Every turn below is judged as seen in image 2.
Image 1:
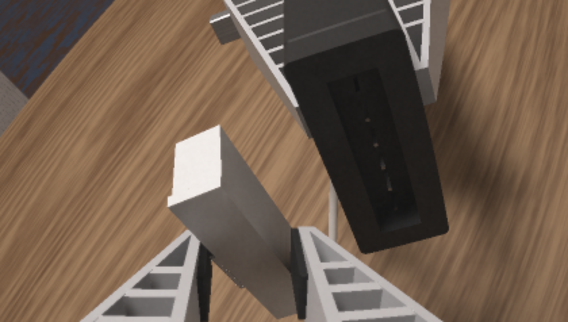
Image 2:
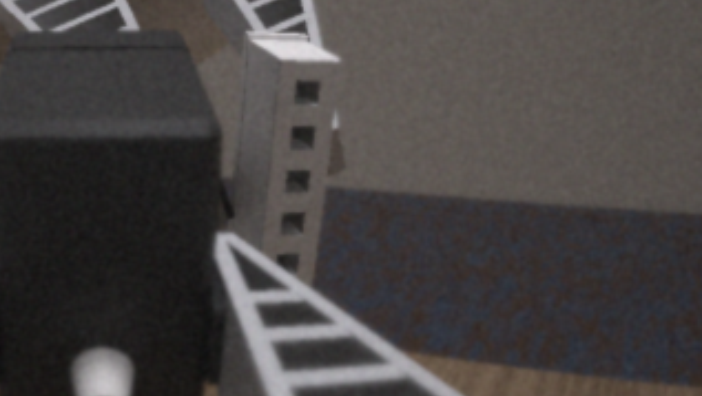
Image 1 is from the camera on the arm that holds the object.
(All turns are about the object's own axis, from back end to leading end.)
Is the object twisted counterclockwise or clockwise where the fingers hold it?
clockwise
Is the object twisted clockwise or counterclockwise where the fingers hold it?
clockwise
